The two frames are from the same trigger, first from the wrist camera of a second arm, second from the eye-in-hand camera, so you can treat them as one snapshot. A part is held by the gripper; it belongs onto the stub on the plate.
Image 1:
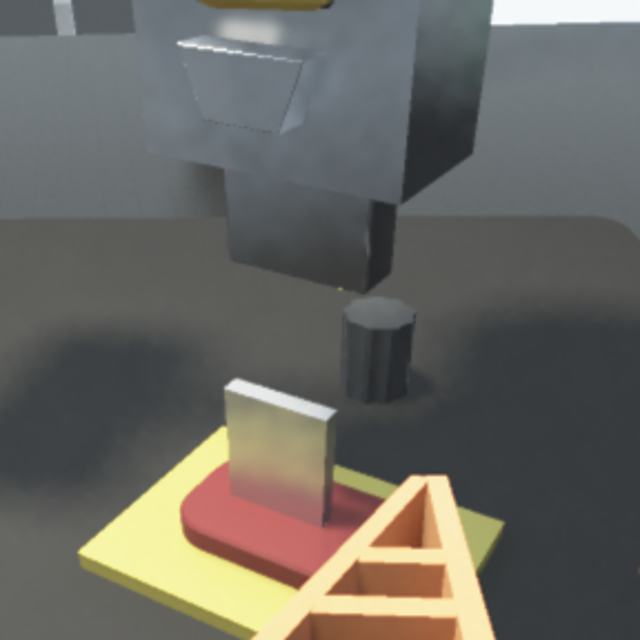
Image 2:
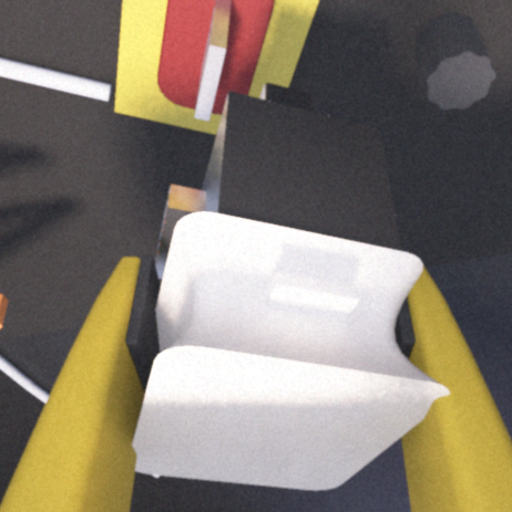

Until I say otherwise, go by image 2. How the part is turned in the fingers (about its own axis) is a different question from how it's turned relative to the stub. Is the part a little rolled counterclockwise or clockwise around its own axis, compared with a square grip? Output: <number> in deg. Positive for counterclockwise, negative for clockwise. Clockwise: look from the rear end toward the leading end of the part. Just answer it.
-16
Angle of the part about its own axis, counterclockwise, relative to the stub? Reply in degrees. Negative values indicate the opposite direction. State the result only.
-1
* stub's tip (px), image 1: (279, 399)
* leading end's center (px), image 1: (308, 266)
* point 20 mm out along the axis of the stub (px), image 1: (279, 300)
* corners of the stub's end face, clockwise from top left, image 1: (224, 388), (235, 378), (336, 410), (326, 420)
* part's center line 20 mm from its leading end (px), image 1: (311, 154)
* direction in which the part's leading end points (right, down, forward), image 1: [-0.01, 0.75, 0.66]
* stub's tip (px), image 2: (209, 85)
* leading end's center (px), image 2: (270, 138)
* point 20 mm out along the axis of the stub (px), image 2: (203, 134)
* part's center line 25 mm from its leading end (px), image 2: (269, 213)
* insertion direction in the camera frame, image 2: [0.01, -0.78, 0.62]
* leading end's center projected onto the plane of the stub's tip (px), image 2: (271, 90)
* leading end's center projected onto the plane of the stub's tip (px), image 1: (306, 359)
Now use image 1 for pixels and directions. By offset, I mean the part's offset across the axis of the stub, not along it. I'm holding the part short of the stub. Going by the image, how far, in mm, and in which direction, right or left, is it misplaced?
5 mm, right
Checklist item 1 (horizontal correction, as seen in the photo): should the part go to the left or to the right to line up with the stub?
Left
